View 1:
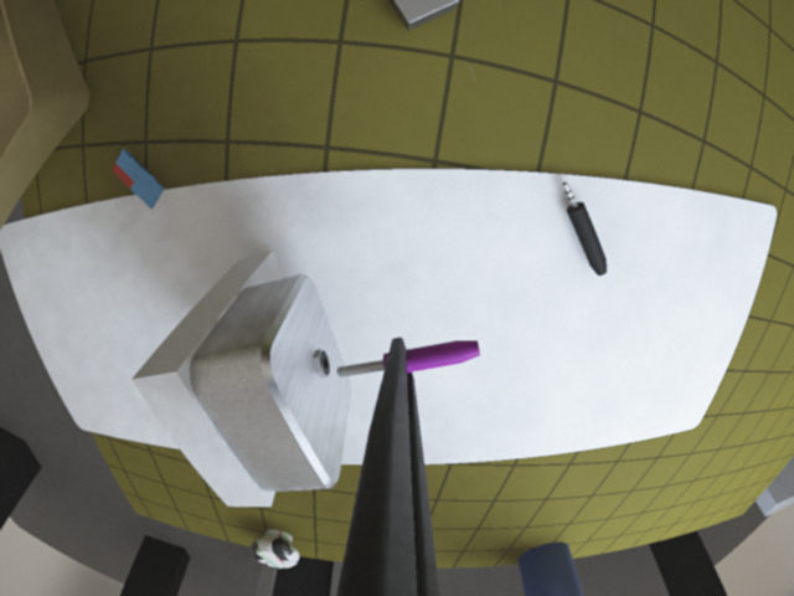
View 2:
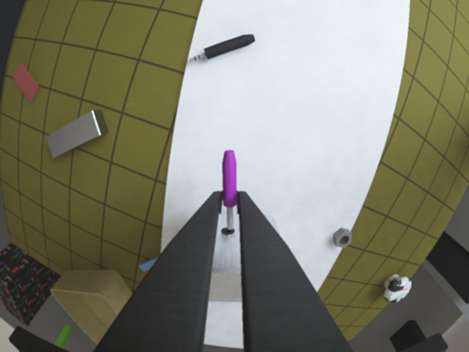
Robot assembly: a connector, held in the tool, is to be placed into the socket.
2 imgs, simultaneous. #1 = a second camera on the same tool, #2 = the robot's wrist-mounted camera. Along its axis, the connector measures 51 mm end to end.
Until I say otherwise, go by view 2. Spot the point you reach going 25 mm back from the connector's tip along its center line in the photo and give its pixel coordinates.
[229, 193]
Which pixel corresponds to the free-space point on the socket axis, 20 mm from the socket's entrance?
[227, 204]
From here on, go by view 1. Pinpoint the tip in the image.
[338, 372]
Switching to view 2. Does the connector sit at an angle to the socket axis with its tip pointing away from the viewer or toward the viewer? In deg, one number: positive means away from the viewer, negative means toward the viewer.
2
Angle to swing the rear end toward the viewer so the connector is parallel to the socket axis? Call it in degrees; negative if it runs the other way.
-2
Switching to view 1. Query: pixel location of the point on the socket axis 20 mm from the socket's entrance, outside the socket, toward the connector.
[376, 353]
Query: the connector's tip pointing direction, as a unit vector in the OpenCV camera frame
[-0.97, 0.19, 0.15]
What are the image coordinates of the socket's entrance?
[325, 362]
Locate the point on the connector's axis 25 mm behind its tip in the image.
[405, 361]
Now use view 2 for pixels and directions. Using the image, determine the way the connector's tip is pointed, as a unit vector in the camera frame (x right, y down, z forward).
[0.00, 0.93, 0.37]
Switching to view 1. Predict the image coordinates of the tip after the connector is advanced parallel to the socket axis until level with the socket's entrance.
[324, 374]
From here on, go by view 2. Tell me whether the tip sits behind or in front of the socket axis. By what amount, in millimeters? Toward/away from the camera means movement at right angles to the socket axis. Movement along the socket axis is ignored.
5 mm in front
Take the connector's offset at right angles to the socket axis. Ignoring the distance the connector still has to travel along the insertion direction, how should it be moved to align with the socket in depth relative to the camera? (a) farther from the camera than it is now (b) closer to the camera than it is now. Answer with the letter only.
a
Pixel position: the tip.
[230, 228]
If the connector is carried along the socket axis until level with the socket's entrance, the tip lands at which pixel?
[230, 235]
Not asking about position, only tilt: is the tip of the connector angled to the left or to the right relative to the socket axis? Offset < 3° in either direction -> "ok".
ok
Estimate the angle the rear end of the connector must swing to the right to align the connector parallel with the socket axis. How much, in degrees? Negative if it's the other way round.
0
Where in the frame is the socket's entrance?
[227, 231]
